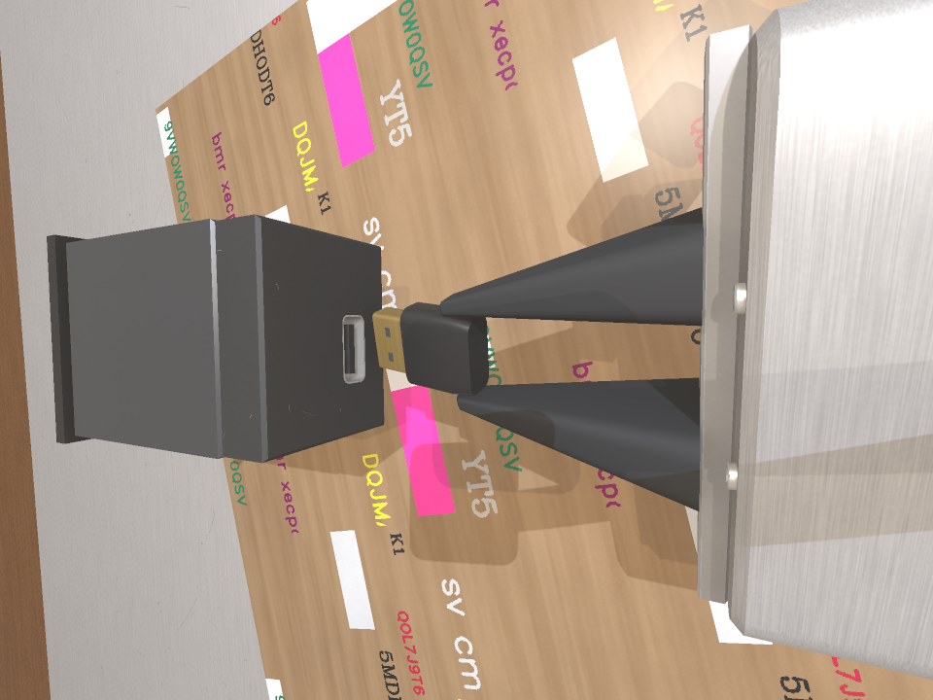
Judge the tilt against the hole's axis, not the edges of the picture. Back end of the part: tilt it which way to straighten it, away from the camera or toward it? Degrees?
Away from the camera, 4.4°

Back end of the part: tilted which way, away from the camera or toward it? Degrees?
Toward the camera, 4.4°

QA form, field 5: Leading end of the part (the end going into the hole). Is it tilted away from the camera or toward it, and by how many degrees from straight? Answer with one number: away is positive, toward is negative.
4.4°

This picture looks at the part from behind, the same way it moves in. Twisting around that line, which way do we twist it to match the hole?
Clockwise.

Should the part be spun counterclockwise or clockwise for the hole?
Clockwise

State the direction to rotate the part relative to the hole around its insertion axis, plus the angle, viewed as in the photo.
clockwise, 19.6°

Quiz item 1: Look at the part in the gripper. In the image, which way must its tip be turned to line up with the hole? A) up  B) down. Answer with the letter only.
B

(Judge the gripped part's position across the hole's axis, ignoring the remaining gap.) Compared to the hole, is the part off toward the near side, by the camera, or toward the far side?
Toward the far side, 9 mm.

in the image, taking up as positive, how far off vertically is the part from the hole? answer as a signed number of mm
+3 mm
